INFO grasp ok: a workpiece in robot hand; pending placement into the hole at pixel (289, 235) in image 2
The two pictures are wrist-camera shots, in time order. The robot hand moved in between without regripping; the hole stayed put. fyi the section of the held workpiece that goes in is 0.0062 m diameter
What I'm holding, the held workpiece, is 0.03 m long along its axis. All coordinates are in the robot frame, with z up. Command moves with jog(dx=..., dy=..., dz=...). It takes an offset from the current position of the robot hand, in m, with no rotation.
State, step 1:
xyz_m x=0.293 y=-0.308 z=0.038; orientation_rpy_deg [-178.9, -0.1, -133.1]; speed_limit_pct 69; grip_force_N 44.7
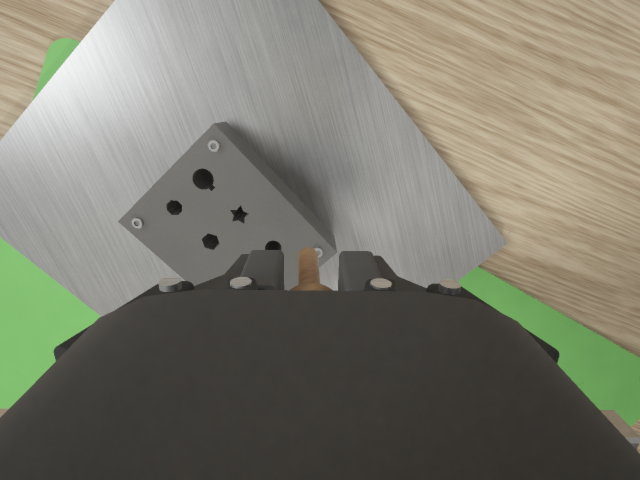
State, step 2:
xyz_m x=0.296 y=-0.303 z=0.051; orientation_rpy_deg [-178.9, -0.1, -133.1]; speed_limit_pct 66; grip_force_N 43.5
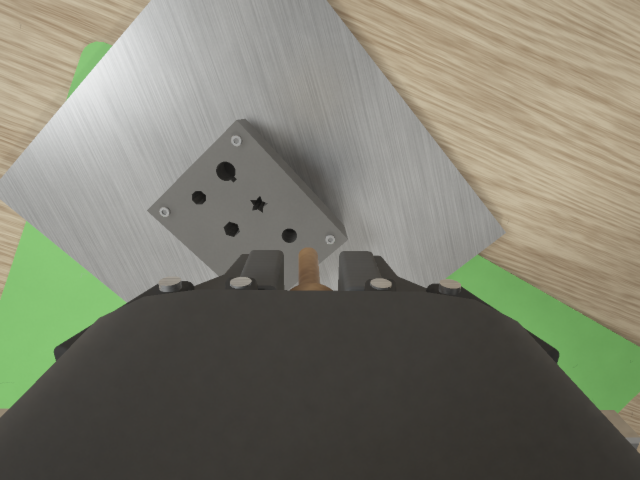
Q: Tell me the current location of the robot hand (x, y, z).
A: x=0.296 y=-0.303 z=0.051
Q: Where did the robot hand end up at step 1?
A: x=0.293 y=-0.308 z=0.038
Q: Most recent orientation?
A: [-178.9, -0.1, -133.1]
